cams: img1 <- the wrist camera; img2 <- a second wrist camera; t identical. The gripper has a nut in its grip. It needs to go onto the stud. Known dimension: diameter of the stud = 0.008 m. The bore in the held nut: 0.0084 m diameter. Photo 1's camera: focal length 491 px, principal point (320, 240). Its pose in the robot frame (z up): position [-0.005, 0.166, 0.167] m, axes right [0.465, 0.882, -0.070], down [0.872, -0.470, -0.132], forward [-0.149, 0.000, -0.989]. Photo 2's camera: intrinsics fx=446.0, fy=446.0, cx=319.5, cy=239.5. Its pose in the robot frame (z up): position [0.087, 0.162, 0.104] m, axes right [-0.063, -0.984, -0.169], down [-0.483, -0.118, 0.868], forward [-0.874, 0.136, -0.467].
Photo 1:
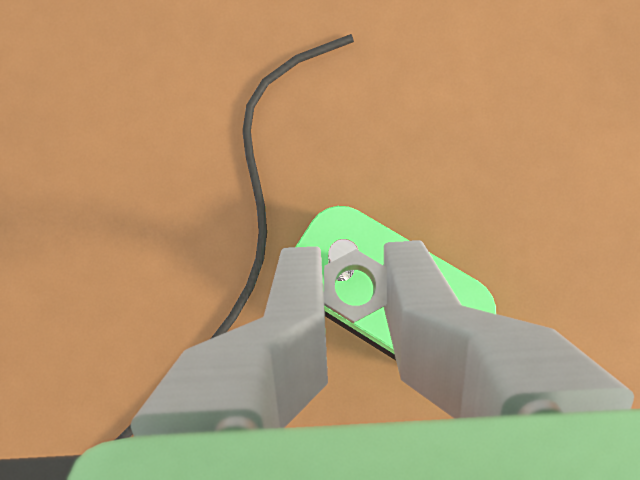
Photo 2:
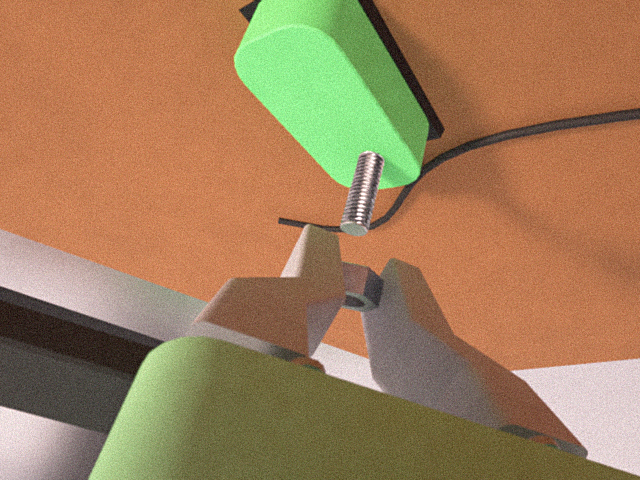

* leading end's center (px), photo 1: (353, 288)
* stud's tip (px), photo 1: (343, 253)
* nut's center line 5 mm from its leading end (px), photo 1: (354, 286)
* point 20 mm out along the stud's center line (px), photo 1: (346, 235)
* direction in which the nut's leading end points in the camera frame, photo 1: [0.02, 0.22, 0.98]
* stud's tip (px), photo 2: (353, 229)
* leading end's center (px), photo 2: (353, 273)
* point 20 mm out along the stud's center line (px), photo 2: (336, 298)
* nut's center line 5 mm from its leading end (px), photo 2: (348, 293)
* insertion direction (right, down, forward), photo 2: [0.25, -0.88, 0.41]
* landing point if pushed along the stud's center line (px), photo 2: (368, 213)
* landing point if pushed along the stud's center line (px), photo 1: (350, 296)
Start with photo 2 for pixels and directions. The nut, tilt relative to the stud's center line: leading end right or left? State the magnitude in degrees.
0 degrees
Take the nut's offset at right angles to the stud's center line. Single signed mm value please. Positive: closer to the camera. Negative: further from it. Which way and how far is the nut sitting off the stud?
10.8
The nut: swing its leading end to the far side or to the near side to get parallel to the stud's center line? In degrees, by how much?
0 degrees
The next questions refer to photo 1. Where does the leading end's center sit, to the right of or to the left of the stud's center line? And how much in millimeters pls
1.5 mm right
